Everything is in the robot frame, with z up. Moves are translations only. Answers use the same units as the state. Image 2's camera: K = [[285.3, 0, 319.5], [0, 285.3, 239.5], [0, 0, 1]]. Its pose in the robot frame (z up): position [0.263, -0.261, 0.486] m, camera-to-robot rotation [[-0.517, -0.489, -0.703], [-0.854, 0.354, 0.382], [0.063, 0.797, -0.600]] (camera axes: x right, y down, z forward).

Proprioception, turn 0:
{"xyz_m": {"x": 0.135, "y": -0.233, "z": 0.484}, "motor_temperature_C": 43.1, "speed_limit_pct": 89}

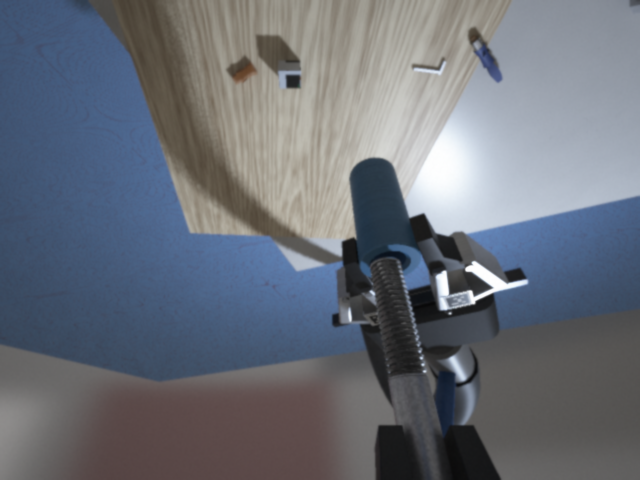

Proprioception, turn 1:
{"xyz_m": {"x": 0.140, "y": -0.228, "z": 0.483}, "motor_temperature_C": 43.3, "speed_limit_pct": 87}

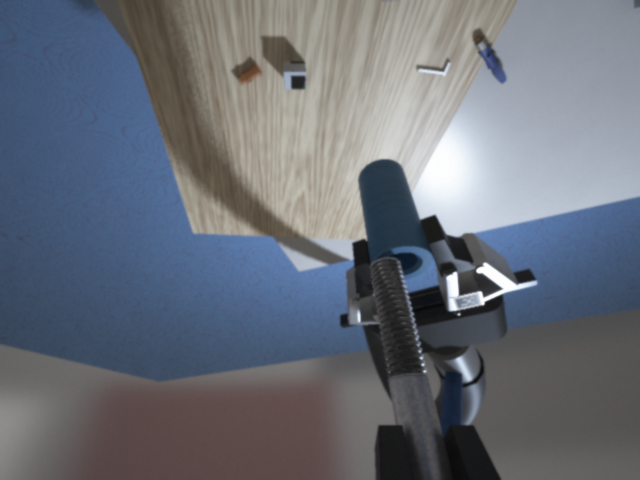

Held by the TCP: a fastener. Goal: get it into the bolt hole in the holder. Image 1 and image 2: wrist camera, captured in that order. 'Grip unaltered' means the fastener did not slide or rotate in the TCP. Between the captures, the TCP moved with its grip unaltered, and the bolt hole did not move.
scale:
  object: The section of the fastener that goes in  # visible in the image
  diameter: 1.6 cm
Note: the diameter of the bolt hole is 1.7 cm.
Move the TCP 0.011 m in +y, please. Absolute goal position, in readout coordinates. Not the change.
{"x": 0.140, "y": -0.217, "z": 0.483}
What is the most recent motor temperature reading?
43.3 C
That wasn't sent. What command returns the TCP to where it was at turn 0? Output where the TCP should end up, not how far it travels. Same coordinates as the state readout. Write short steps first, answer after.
Now at {"x": 0.140, "y": -0.228, "z": 0.483}
Move by {"x": -0.005, "y": -0.005, "z": 0.001}
x: 0.140 - 0.005 = 0.135
y: -0.228 - 0.005 = -0.233
z: 0.483 + 0.001 = 0.484
Answer: {"x": 0.135, "y": -0.233, "z": 0.484}
